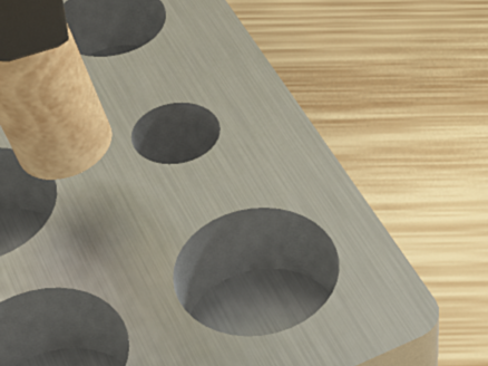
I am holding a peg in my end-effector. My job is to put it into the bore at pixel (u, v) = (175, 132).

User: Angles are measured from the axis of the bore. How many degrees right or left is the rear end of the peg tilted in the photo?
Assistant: 7° left.

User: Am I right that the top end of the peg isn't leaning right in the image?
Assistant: Yes

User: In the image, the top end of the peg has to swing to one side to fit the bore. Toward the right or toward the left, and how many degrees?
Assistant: Toward the right, 7°

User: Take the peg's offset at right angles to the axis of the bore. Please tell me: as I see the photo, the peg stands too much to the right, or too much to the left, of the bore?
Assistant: Too much to the left

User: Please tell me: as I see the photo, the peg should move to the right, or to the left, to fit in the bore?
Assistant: To the right

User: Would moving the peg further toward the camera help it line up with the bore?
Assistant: No

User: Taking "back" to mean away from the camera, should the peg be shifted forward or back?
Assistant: back
